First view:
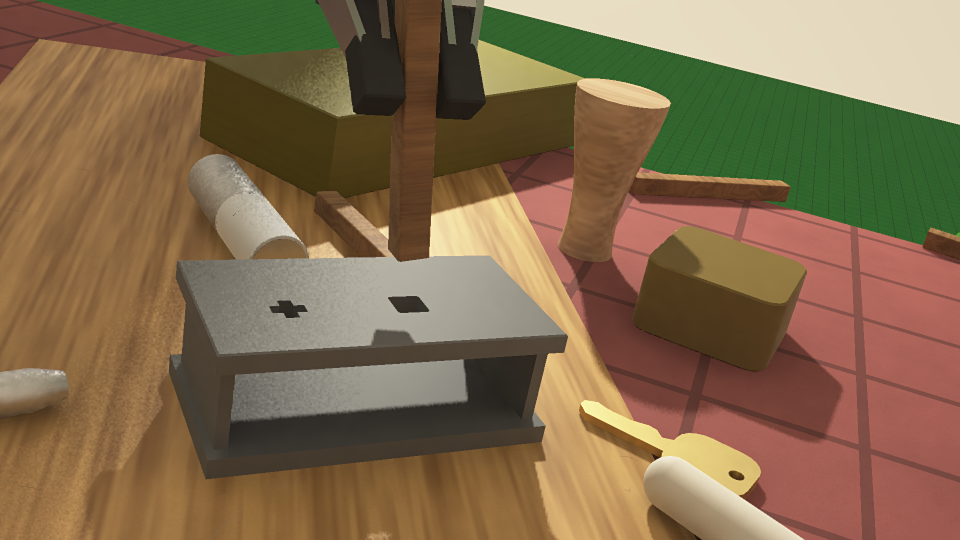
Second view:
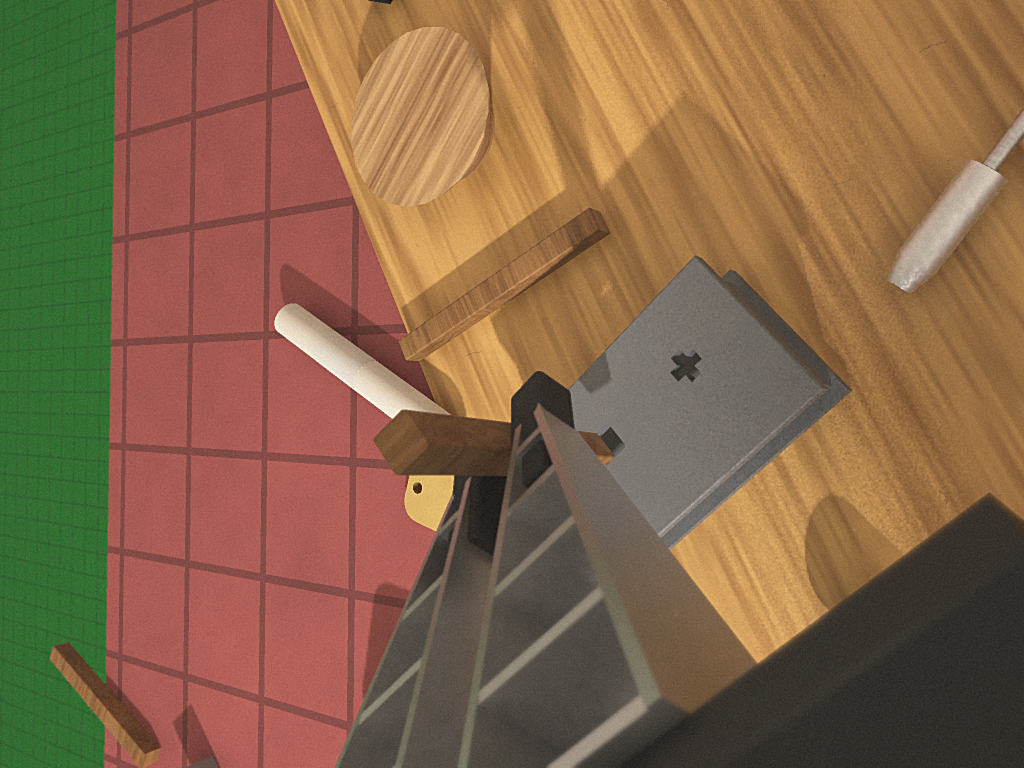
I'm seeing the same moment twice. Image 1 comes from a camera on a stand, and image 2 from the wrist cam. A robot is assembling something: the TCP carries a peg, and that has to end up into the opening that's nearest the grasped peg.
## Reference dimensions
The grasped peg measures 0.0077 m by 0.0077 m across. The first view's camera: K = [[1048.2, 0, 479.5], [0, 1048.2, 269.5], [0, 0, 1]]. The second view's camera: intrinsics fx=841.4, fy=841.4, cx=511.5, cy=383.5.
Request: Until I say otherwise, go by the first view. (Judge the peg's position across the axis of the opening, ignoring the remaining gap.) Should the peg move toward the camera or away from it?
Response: toward
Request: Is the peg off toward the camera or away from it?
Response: away
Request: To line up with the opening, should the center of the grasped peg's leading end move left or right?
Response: Right
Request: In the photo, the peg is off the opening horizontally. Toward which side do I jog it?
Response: The right side
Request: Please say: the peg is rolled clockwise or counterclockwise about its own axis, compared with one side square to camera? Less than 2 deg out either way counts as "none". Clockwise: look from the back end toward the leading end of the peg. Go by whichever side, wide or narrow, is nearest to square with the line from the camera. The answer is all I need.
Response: Counterclockwise
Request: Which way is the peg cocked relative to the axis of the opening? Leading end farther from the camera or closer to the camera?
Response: Farther
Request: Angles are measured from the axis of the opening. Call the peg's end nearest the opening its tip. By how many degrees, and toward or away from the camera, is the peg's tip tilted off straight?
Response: 3 degrees, away from the camera.
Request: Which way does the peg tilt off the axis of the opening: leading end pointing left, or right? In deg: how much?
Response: Right, 7 deg
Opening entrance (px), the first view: (408, 304)
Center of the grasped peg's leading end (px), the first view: (408, 252)
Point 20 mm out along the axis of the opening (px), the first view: (422, 226)
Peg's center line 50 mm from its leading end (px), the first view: (416, 39)
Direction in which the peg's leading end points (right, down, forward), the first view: [-0.07, 0.89, 0.45]
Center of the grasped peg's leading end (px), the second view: (593, 454)
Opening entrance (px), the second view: (606, 444)
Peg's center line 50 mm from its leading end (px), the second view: (493, 448)
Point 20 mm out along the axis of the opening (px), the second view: (566, 447)
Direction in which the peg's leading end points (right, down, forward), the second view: [0.46, 0.10, 0.88]
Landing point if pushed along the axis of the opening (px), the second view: (615, 451)
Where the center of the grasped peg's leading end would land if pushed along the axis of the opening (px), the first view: (400, 298)
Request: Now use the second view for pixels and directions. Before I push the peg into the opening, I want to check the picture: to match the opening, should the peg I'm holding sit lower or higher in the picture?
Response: higher
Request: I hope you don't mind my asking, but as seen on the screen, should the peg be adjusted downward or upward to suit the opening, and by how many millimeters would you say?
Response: Upward, 2.2 mm
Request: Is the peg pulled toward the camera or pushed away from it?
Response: pulled
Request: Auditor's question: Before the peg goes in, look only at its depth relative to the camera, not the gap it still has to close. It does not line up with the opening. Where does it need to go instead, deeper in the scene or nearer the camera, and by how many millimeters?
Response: Deeper in the scene, 2.5 mm
